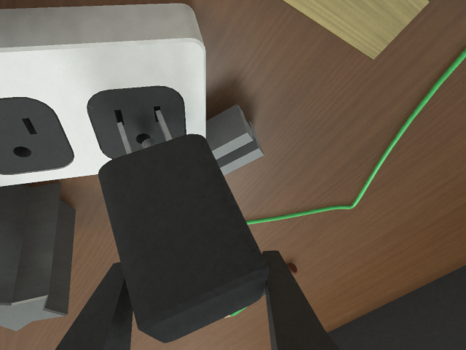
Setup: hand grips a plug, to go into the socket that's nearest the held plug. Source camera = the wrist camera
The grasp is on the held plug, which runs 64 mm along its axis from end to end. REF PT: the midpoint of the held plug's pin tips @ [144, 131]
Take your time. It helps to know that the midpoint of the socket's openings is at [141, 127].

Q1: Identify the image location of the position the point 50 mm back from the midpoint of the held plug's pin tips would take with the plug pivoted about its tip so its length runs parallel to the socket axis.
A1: [155, 268]
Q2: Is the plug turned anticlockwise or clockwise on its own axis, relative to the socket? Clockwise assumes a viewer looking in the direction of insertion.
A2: Anticlockwise
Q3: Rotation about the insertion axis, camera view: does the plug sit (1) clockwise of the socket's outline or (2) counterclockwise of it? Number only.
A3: 2
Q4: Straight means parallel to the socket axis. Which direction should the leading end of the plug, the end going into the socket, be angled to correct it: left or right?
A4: right
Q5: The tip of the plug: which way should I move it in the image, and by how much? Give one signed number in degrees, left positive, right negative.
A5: -12°
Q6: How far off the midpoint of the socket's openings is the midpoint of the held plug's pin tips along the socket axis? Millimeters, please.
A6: 3.5 mm
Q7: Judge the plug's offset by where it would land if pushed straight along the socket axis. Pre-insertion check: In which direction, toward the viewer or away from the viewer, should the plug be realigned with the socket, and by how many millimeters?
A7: Away from the viewer, 1.0 mm
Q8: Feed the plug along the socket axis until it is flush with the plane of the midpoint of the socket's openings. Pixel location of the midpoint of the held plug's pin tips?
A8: [143, 124]
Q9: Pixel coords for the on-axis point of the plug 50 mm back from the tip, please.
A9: [193, 264]
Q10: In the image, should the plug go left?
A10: Yes
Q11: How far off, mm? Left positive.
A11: -0.9 mm
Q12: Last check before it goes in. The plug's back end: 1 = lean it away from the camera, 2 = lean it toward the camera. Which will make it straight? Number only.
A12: 2
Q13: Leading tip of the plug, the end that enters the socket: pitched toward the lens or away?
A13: Toward the lens
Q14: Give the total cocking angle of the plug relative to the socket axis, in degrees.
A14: 12°
